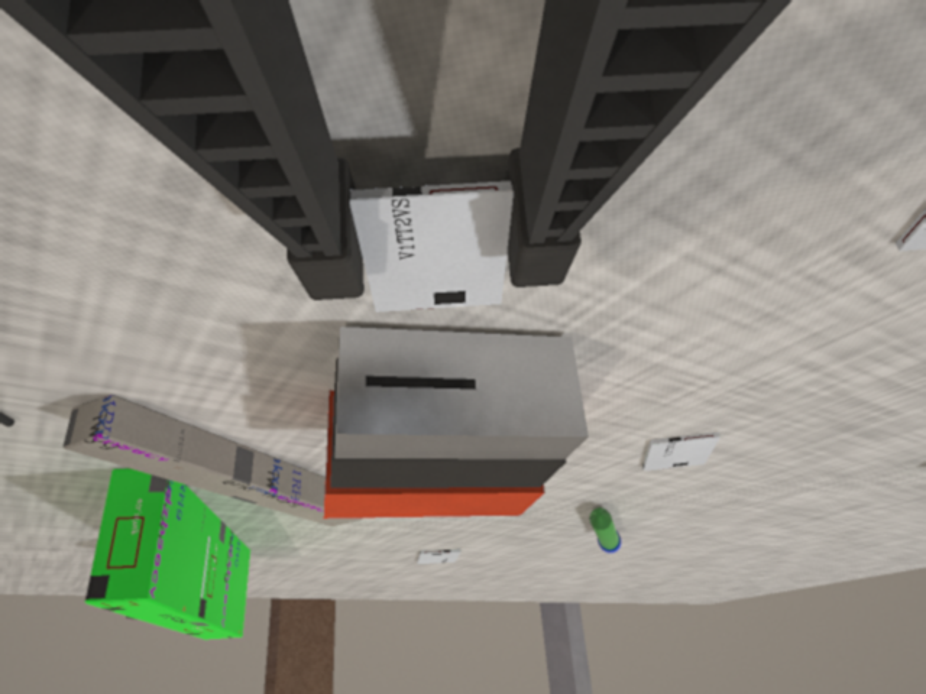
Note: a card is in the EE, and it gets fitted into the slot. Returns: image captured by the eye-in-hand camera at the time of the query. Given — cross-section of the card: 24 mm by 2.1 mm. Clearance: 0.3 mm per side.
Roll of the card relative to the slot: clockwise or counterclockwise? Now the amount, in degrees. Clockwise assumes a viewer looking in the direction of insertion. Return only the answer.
counterclockwise, 1 degree
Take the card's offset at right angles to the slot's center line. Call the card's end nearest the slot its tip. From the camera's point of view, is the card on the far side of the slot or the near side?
The far side
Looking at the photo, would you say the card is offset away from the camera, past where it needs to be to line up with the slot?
Yes
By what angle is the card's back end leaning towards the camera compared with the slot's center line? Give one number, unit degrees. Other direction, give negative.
+5
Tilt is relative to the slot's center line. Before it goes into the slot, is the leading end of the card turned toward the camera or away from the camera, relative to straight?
away
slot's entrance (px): (421, 382)
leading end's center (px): (438, 303)
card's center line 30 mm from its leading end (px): (431, 199)
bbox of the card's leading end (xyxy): [375, 295, 501, 312]
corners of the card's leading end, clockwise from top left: (375, 303), (500, 295), (501, 304), (376, 312)
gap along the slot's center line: 24 mm
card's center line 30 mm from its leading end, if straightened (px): (471, 196)
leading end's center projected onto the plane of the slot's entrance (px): (420, 361)
